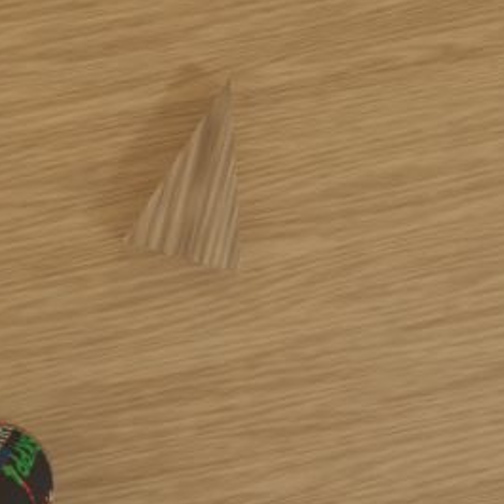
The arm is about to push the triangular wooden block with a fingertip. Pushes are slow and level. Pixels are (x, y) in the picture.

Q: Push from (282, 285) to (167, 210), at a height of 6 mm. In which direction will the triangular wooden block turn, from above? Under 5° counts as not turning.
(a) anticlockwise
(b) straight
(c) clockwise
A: c
